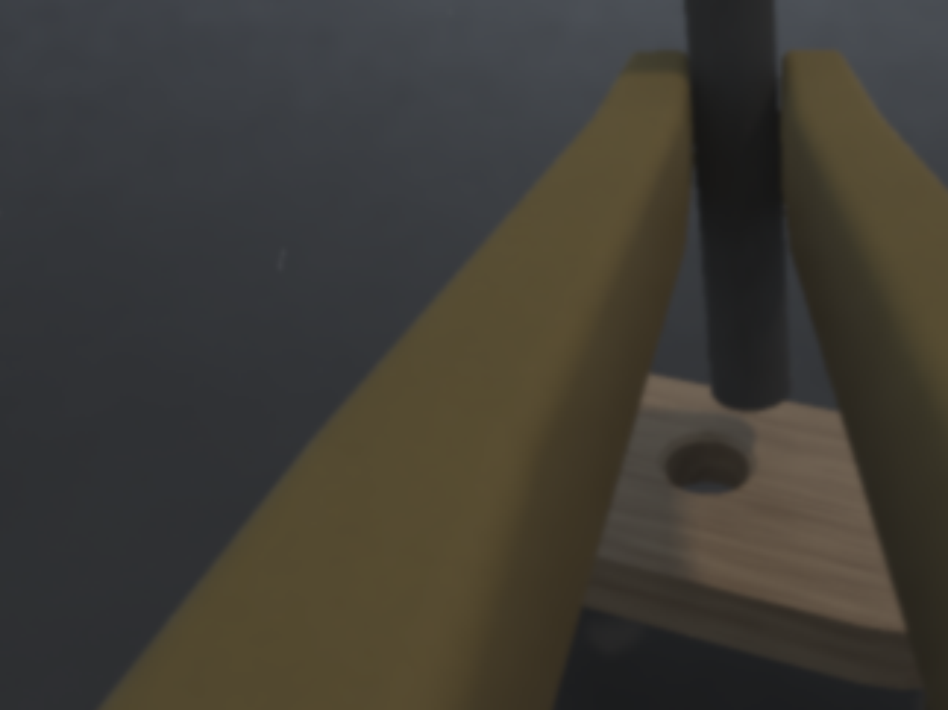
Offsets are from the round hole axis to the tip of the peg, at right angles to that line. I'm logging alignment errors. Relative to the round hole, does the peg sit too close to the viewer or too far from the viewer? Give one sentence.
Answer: It sits too far from the viewer.
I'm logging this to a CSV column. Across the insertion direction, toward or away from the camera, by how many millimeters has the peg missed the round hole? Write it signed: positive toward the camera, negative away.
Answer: -6
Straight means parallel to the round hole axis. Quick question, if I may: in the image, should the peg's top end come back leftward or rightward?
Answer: It should come back 4° rightward.
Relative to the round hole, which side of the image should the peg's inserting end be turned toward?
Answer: Left
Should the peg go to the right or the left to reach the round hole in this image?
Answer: The left
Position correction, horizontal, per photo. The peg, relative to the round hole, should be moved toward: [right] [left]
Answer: Left
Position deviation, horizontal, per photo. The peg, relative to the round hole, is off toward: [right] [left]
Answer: Right
